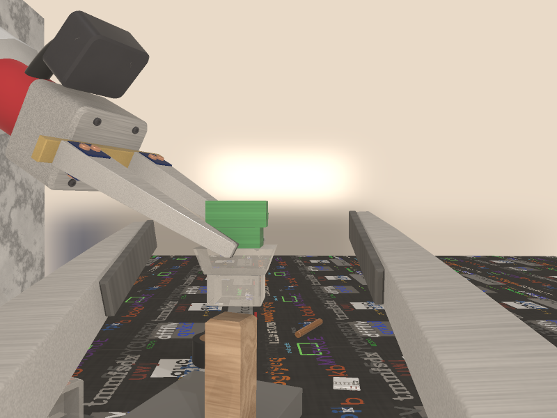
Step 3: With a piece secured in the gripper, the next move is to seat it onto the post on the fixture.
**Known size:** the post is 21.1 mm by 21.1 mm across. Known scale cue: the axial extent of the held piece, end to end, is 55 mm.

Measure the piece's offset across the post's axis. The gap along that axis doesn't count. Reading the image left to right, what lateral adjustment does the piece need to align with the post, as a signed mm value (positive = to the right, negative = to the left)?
-3.0 mm

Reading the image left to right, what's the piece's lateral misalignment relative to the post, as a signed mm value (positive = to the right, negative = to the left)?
+3.0 mm
